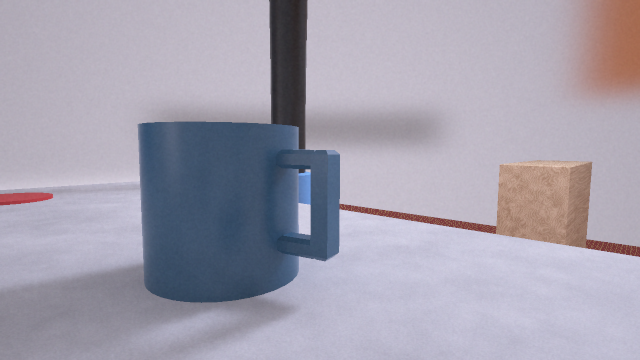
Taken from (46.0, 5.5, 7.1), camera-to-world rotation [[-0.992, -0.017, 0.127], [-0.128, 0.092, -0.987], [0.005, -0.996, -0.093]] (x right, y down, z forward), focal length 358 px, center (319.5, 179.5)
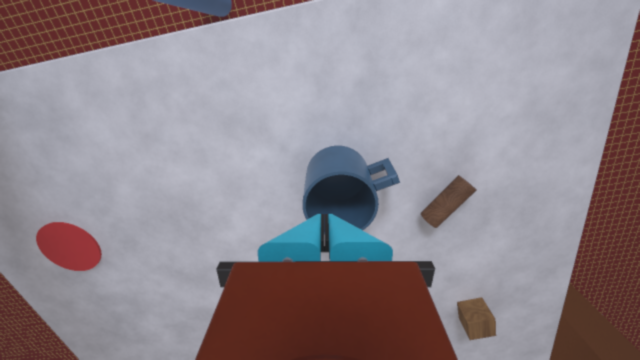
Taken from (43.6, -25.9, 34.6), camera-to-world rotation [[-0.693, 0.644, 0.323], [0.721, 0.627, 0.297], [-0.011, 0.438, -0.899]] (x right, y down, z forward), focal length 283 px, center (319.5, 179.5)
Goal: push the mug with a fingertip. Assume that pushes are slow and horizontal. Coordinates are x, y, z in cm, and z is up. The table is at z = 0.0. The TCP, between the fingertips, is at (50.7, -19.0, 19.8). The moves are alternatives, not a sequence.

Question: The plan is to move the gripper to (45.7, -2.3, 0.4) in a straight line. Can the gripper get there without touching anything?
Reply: No.

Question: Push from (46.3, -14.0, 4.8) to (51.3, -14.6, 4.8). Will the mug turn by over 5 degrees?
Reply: Yes

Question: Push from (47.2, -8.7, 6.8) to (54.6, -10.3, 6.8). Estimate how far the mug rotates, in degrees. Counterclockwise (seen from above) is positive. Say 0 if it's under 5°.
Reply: -37

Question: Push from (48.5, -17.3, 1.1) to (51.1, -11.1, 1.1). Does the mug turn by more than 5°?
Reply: Yes.

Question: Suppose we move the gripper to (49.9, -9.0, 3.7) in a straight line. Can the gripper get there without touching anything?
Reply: No
